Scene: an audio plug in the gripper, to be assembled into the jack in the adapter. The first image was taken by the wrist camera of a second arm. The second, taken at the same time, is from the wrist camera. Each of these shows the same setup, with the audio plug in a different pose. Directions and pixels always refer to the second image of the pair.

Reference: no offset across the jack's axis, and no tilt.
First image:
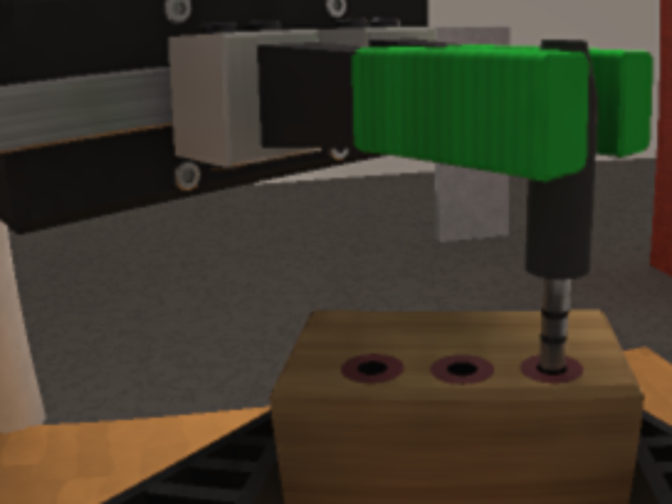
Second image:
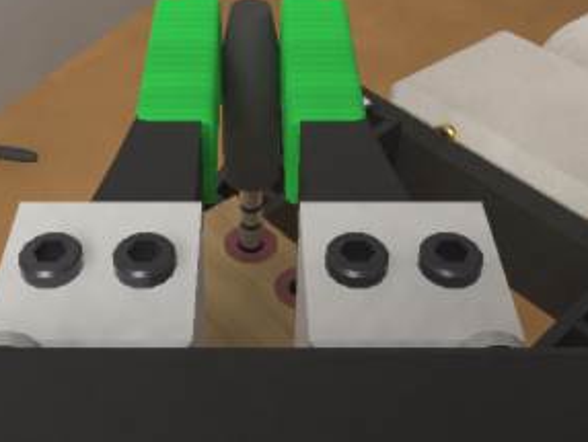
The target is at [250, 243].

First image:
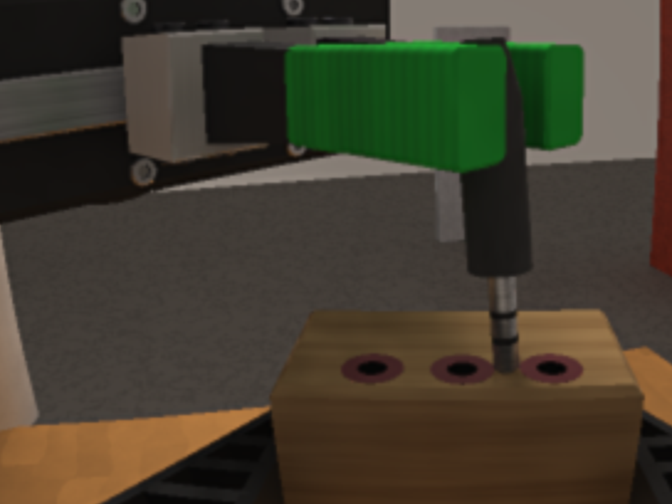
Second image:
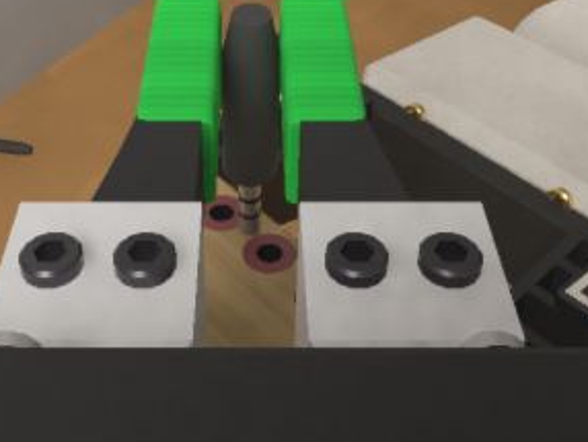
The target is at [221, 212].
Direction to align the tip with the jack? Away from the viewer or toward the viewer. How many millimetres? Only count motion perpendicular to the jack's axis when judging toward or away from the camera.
away, 4.2 mm
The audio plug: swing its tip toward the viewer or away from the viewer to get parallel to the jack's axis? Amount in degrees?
toward, 5.8°

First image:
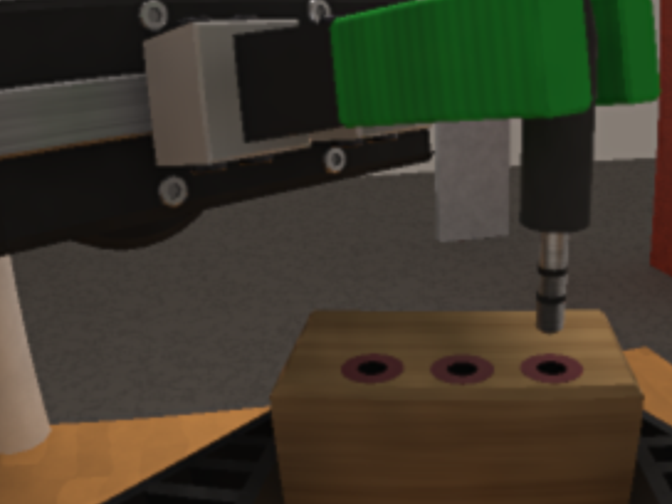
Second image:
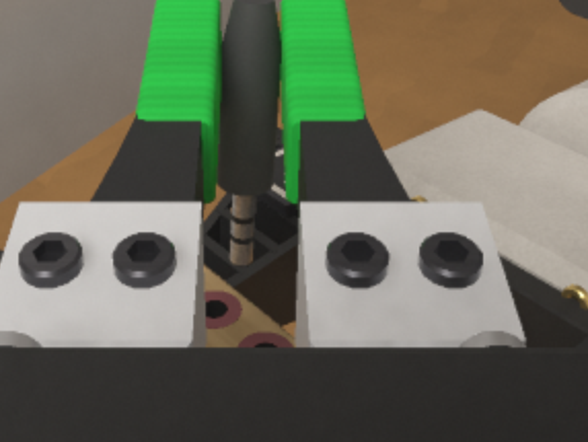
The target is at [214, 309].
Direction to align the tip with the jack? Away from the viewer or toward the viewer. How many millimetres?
toward, 1.6 mm
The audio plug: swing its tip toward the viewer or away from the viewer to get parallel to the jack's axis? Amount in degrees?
away, 1.6°

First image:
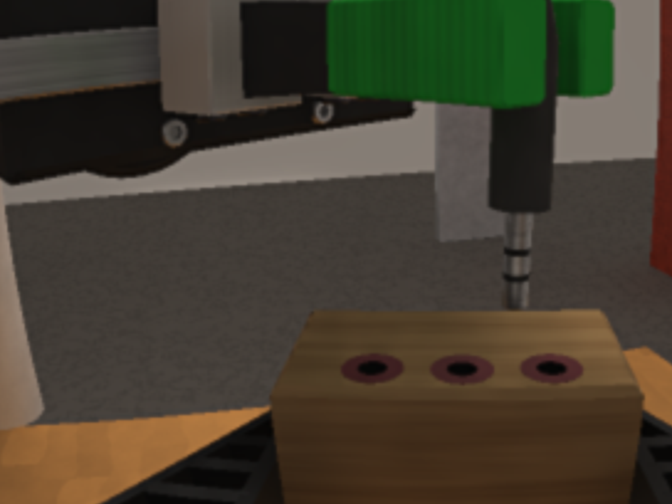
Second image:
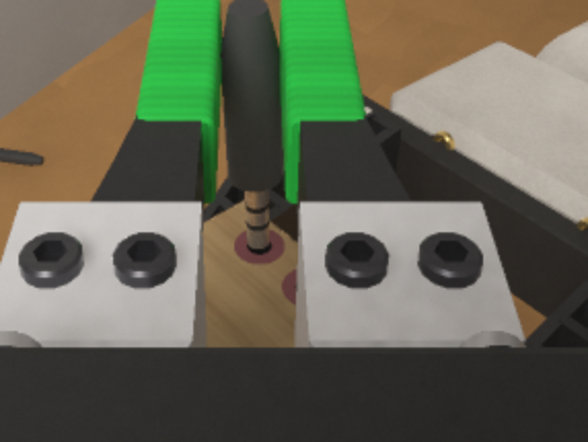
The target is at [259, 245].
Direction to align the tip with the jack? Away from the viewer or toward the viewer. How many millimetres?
away, 6.6 mm
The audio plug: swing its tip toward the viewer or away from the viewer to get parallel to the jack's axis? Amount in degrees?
away, 0.1°

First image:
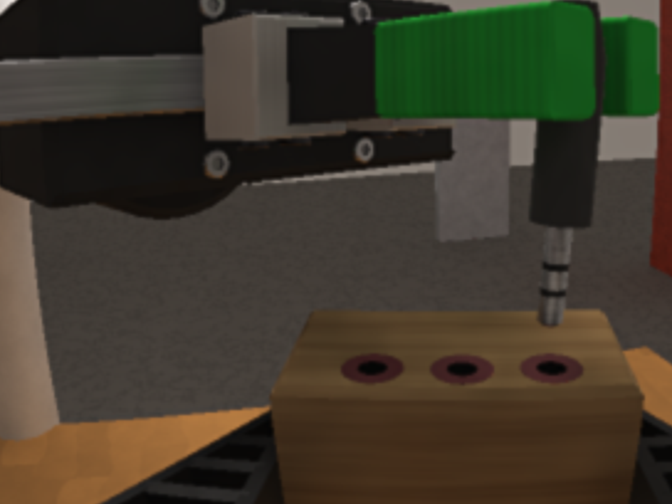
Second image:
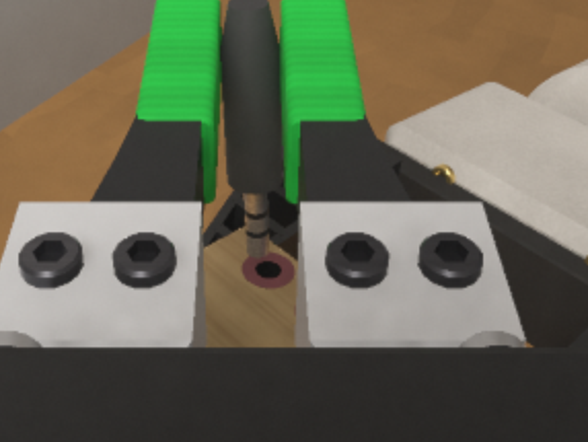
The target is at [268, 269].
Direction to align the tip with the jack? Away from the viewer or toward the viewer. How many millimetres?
away, 2.4 mm
